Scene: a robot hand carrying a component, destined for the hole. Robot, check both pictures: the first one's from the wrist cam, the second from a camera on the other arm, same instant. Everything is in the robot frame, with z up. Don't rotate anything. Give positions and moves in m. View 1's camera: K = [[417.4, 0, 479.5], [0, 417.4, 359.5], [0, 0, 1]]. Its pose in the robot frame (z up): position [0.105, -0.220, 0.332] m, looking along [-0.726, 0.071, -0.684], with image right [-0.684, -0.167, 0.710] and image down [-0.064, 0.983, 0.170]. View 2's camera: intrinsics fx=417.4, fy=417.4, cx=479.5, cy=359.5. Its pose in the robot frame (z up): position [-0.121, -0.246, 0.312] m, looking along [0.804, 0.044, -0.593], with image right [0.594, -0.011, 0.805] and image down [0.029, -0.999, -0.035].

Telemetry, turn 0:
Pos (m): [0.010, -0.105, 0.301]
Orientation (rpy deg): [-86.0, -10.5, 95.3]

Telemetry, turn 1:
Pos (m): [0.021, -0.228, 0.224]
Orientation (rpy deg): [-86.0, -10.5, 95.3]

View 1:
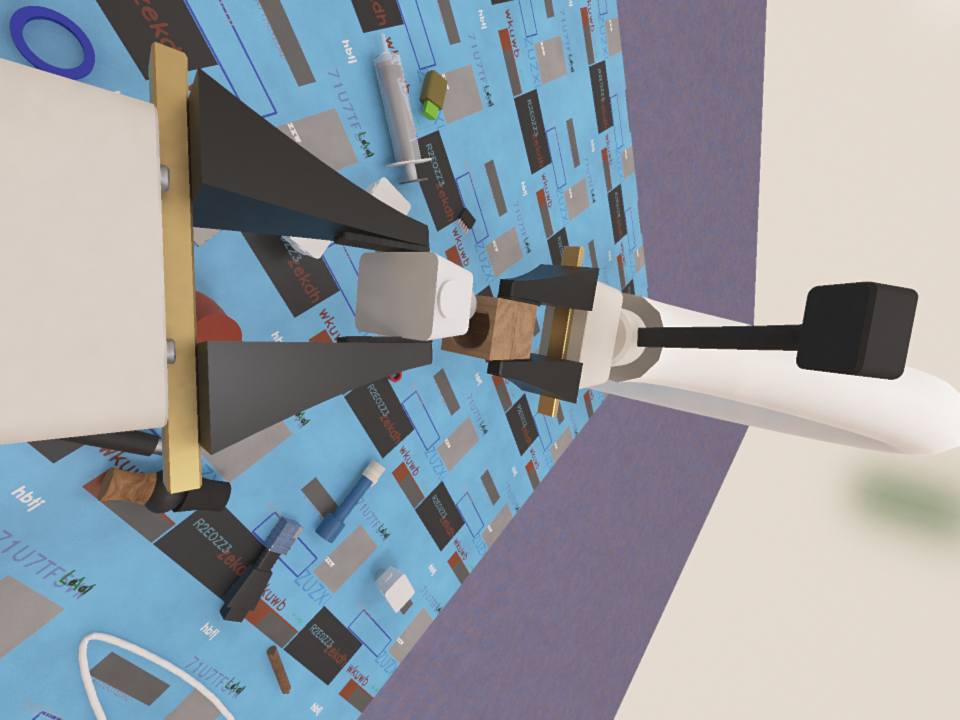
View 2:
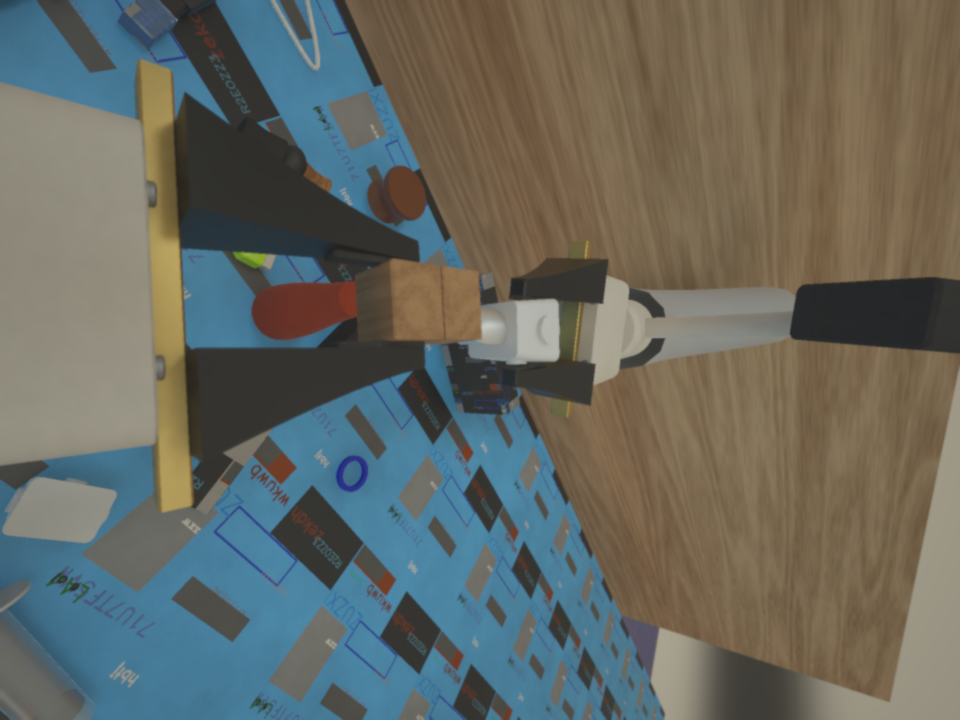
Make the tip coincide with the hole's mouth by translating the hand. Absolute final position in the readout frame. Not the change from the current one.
[0.018, -0.221, 0.225]

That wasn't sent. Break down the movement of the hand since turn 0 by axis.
[0.011, -0.123, -0.077]

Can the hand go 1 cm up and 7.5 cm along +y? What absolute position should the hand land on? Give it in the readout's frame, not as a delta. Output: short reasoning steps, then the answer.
Now at [0.021, -0.228, 0.224]
Move by [0.000, 0.075, 0.010]
x: 0.021 + 0.000 = 0.021
y: -0.228 + 0.075 = -0.153
z: 0.224 + 0.010 = 0.234
So: [0.021, -0.153, 0.234]
